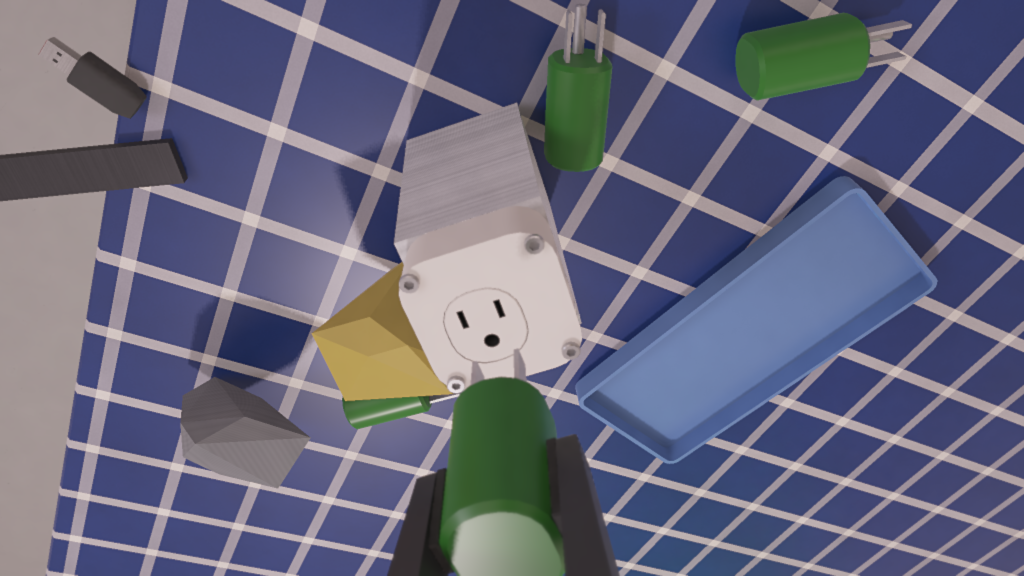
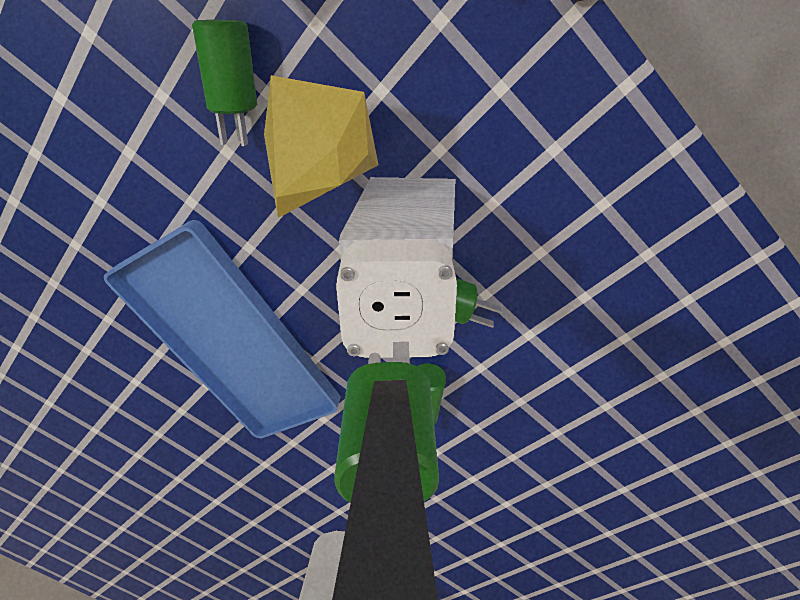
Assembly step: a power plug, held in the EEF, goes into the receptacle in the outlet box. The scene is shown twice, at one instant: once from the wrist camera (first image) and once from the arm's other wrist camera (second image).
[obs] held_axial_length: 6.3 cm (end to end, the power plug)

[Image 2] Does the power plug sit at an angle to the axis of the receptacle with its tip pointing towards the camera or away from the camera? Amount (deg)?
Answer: 2.1° away

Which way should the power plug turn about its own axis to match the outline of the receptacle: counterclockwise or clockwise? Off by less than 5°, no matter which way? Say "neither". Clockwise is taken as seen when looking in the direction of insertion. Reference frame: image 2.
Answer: neither

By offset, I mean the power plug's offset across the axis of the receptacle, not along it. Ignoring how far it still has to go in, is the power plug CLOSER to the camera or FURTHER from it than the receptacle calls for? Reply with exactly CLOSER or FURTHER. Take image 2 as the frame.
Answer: FURTHER

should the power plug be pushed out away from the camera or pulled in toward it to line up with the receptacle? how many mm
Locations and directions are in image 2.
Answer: pulled in toward the camera, 5.3 mm
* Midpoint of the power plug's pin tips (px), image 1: (505, 375)
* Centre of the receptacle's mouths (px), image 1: (486, 326)
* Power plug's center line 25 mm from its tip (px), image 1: (505, 434)
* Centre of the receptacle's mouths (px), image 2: (390, 306)
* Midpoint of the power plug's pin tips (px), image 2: (389, 355)
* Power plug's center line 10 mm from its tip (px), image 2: (388, 371)
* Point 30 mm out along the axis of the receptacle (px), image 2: (390, 347)
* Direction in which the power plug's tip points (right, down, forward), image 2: [-0.01, -0.50, 0.87]
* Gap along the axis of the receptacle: 29.0 mm
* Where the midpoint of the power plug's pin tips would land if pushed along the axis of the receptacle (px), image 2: (389, 316)
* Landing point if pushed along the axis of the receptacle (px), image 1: (501, 323)

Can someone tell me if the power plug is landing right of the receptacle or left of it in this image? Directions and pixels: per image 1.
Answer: It's landing right of it.

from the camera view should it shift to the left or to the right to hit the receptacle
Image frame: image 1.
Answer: to the left
